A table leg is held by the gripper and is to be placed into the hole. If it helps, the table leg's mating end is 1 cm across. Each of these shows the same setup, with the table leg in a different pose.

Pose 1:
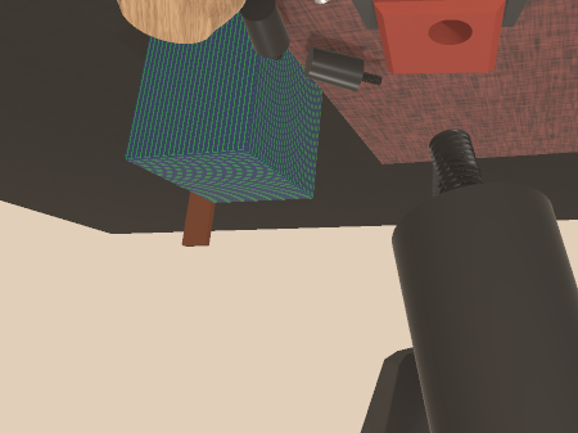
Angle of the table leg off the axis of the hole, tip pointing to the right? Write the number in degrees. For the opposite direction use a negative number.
-11.4
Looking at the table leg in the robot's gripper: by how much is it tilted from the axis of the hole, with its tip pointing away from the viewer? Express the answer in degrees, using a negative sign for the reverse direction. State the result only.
17.5
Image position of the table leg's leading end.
(449, 142)

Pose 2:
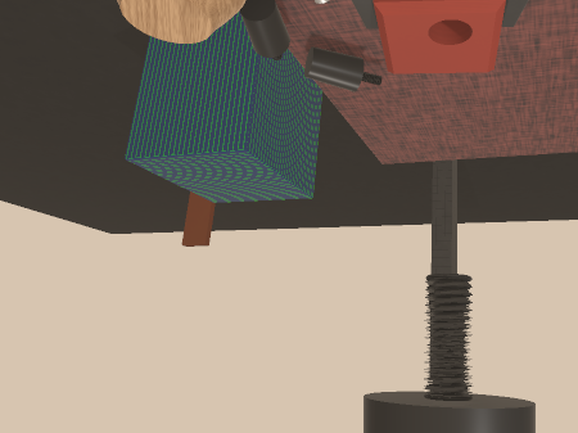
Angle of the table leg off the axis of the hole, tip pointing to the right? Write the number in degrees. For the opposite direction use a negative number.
0.0
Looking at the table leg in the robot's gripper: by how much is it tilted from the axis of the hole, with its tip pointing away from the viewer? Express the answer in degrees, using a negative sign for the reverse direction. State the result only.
0.0
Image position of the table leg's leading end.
(448, 276)

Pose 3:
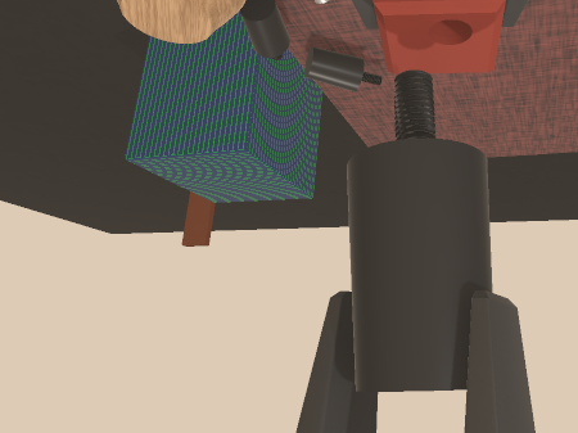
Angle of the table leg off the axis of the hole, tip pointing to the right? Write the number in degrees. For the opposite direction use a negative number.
-3.5
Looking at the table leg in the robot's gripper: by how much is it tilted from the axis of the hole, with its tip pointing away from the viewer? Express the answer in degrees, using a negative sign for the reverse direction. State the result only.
2.3
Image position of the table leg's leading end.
(413, 79)

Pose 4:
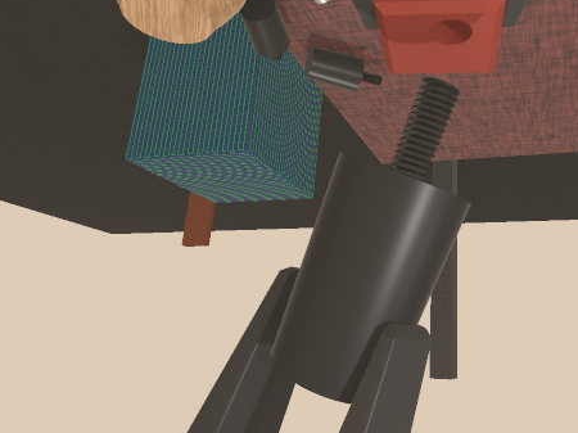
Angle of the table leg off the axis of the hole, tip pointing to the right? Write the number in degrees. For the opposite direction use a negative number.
20.8
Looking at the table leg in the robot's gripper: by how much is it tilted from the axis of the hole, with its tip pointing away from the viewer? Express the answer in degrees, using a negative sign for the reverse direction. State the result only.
-13.8
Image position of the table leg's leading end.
(441, 85)

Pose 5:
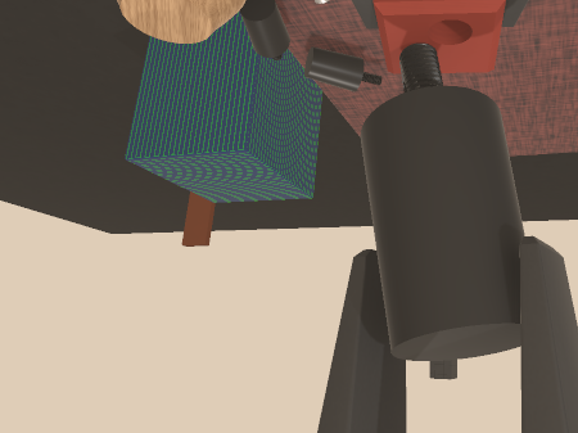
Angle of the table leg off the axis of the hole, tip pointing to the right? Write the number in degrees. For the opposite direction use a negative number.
-8.8
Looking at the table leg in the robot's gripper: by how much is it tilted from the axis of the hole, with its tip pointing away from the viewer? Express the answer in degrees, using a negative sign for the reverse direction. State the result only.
11.4
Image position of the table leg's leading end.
(418, 55)
